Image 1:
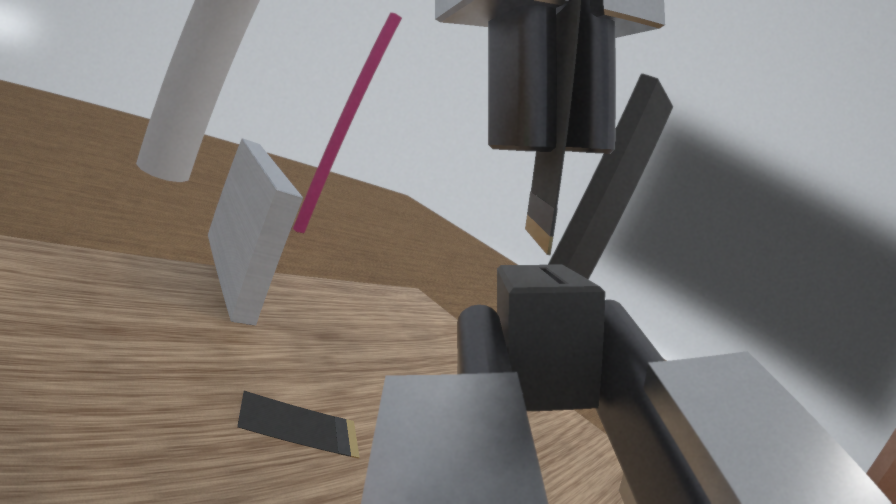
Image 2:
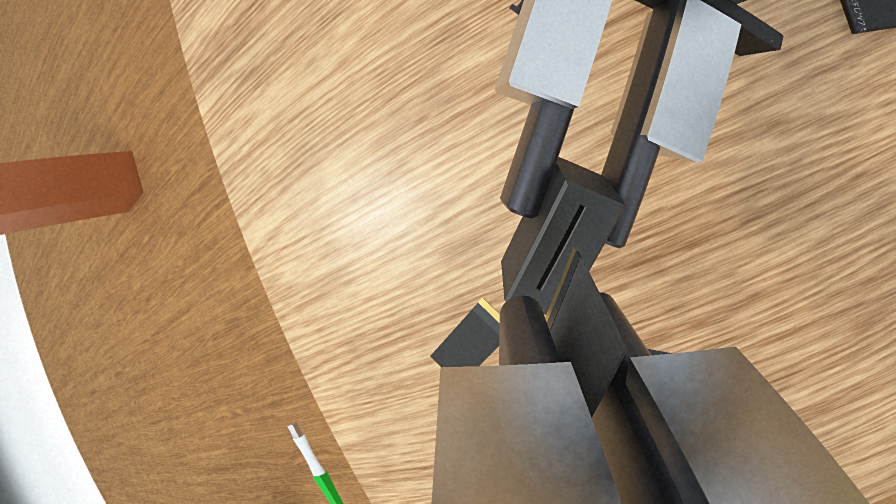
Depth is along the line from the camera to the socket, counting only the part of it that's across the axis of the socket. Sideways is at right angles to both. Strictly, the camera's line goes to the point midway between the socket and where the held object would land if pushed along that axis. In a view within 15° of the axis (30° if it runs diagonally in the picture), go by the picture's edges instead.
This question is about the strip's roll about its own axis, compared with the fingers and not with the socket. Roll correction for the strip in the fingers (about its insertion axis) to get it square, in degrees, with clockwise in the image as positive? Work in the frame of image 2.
-19°

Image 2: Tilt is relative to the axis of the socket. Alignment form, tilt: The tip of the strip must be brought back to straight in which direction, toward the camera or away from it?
The tip must be brought back 12° toward the camera.

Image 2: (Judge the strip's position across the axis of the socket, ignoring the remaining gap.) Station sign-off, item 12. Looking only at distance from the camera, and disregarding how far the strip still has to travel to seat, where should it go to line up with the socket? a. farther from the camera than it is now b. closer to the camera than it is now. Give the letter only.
b

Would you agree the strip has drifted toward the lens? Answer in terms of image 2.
No

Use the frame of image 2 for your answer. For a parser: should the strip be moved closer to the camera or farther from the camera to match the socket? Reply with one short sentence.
It should be moved closer to the camera.

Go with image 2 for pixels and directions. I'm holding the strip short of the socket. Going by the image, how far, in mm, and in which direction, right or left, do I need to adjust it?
4.0 mm, right

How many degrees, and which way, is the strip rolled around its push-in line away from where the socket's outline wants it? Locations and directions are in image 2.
4° counterclockwise.

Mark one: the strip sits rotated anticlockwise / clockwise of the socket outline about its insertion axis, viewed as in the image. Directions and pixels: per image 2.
anticlockwise
